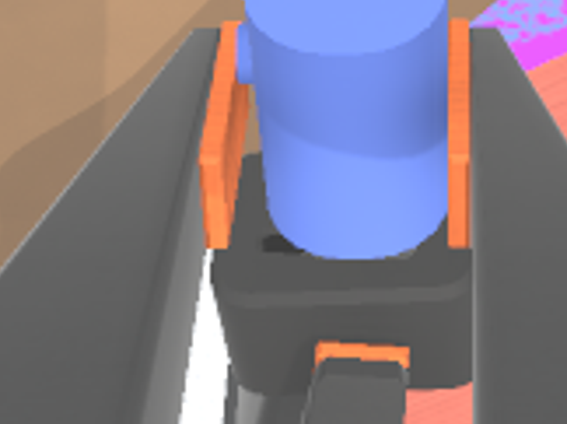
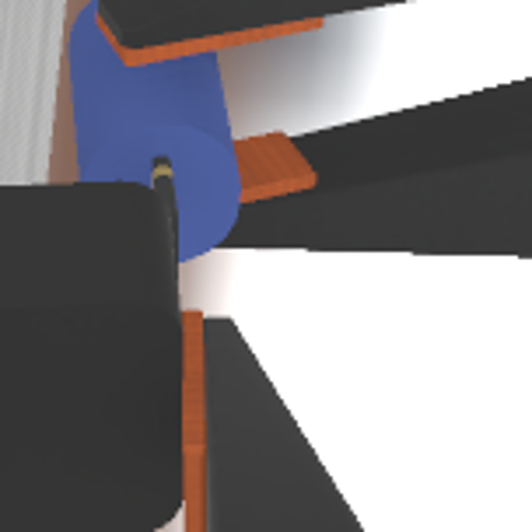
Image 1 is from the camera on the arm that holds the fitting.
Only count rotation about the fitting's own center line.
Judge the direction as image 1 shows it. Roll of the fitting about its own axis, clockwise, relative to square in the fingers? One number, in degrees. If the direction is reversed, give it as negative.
0
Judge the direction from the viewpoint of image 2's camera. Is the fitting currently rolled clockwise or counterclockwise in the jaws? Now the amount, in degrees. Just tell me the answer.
0 deg
